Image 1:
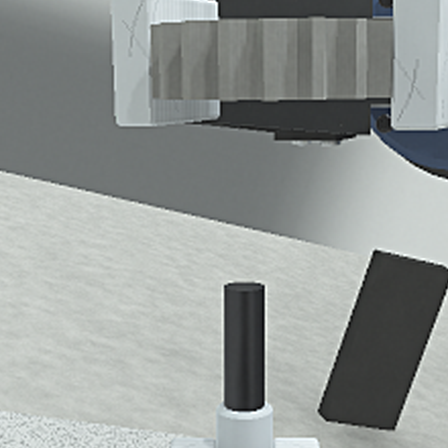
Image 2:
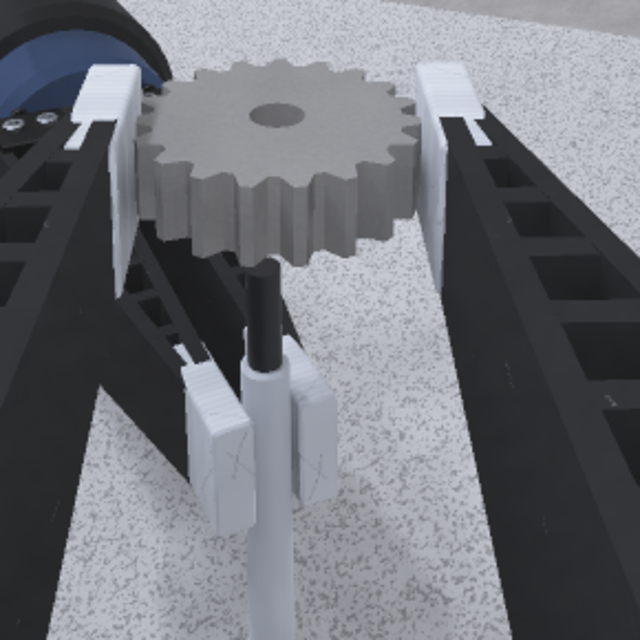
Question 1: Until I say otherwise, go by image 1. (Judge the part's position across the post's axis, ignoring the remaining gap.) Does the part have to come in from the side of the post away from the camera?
Yes
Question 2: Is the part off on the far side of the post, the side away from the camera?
Yes
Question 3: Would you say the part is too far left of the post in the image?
No
